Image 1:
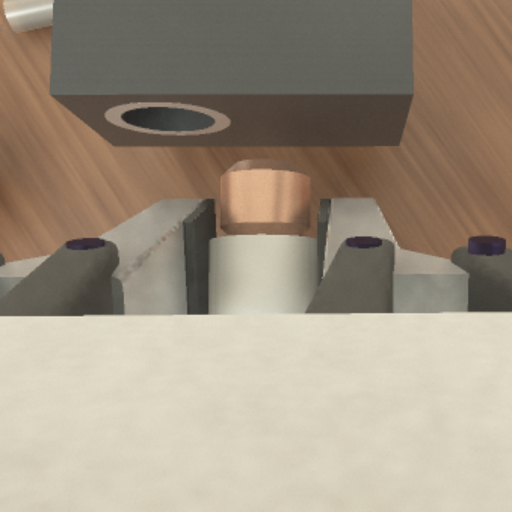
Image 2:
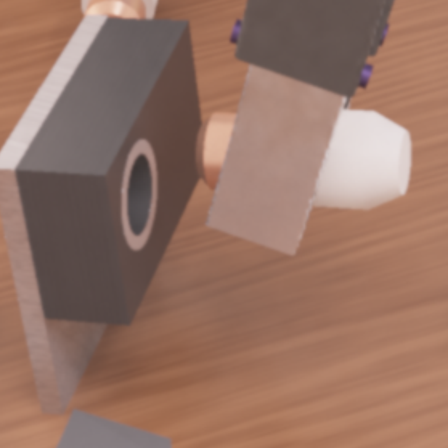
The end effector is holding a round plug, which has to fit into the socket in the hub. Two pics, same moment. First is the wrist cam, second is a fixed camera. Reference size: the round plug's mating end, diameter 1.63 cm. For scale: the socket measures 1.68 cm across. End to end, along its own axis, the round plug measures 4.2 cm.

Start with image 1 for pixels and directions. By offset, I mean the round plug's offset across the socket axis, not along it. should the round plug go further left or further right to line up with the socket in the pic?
further left
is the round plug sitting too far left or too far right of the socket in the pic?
too far right
